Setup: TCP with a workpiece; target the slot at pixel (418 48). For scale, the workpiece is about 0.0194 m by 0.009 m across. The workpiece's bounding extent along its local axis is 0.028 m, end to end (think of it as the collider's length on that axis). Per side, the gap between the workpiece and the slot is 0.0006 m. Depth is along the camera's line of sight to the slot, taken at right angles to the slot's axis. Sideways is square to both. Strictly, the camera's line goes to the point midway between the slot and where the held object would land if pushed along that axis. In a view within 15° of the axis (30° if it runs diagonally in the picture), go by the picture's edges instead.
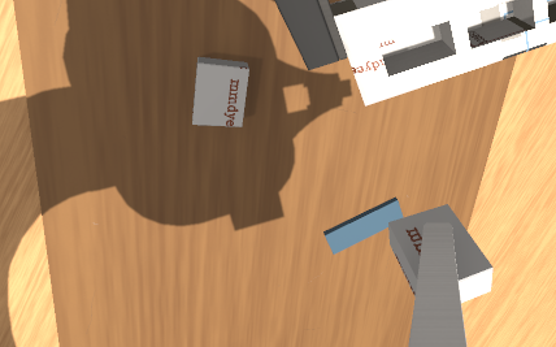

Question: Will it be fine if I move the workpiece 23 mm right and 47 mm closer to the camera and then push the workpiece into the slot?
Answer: Not yet. Swing the workpiece's rear end 7° left and 5° closer to the camera, pivoting on its leading end. Twist it 12° counterclockwise, as seen from its rear end. Then make that move, and push it straight in.
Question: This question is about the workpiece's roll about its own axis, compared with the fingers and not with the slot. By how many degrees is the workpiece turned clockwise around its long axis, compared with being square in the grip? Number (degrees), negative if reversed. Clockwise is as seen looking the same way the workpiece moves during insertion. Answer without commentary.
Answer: 0
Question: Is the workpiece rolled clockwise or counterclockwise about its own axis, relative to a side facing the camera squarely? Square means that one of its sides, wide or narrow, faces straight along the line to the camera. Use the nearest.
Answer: clockwise
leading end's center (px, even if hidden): (418, 223)
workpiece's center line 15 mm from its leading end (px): (438, 257)
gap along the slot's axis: 12 mm
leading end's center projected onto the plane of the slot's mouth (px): (410, 200)
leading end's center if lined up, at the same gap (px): (429, 62)
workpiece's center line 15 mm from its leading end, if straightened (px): (431, 258)
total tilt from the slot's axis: 9°
